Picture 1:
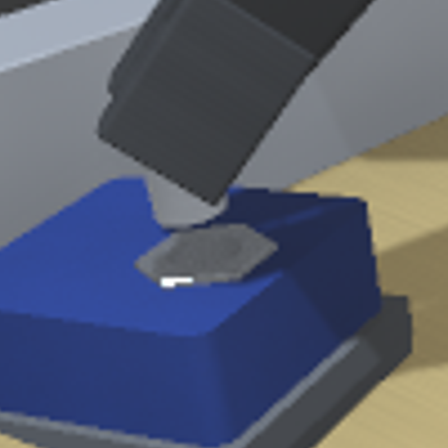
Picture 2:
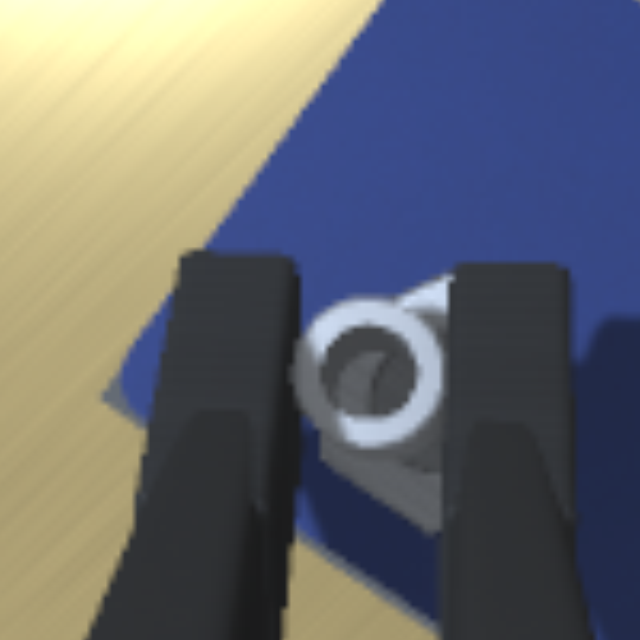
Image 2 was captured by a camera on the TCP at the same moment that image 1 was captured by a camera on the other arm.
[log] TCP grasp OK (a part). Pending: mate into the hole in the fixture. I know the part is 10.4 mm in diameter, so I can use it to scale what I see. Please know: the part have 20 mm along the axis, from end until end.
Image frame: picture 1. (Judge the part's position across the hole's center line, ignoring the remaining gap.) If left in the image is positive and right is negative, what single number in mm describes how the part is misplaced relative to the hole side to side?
+0.8 mm

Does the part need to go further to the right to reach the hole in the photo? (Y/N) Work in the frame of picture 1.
Y

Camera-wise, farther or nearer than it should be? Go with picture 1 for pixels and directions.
Nearer

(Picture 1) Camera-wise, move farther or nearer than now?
Farther

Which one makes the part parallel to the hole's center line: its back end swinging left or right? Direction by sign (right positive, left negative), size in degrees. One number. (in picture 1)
3
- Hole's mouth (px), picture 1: (204, 251)
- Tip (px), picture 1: (191, 211)
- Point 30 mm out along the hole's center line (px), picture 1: (166, 57)
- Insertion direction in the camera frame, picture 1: [0.13, 0.90, 0.42]
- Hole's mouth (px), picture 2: (441, 402)
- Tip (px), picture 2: (380, 394)
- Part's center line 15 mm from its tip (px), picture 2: (372, 378)
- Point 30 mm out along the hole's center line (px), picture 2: (435, 393)
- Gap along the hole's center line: 8.4 mm
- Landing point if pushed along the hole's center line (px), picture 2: (384, 396)
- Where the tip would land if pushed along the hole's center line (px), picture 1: (201, 263)

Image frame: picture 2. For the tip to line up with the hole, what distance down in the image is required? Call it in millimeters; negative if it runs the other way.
0.4
